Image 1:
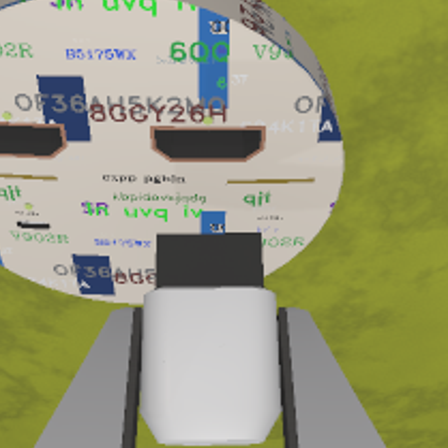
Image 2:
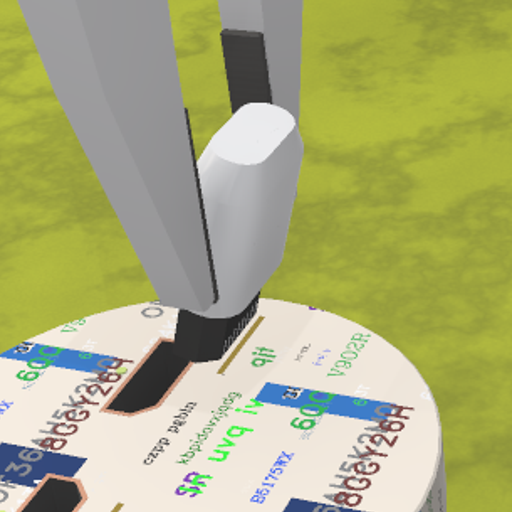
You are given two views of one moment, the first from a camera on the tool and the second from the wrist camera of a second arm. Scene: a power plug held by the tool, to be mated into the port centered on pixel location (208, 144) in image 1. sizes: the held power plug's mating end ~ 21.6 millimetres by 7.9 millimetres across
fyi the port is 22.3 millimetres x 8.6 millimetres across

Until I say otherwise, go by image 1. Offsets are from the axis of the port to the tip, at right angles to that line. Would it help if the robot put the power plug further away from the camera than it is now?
No
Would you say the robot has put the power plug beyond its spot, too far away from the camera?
Yes
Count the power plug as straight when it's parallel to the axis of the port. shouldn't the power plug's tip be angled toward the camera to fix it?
no
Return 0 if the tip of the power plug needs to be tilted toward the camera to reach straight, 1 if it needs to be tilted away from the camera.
1
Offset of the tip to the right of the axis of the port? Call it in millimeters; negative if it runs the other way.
0.3
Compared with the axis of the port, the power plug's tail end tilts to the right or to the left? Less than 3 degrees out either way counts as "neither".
neither
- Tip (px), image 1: (209, 239)
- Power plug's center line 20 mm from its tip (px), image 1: (209, 329)
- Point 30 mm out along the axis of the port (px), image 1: (207, 255)
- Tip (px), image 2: (218, 328)
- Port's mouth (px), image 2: (155, 377)
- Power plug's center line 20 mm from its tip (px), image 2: (233, 243)
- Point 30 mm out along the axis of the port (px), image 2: (129, 242)
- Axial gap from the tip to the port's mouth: 13.7 mm
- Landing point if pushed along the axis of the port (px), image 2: (228, 389)
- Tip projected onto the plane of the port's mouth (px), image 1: (209, 193)
